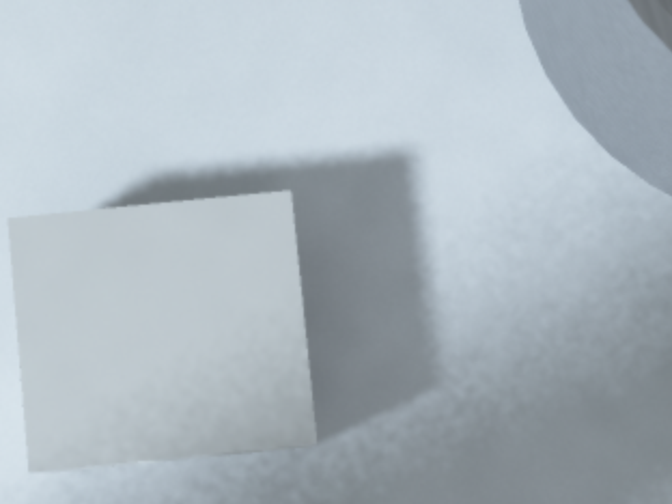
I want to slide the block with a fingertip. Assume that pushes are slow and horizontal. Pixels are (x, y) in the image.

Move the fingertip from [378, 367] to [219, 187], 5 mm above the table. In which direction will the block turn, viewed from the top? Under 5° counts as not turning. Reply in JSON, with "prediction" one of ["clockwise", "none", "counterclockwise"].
{"prediction": "counterclockwise"}
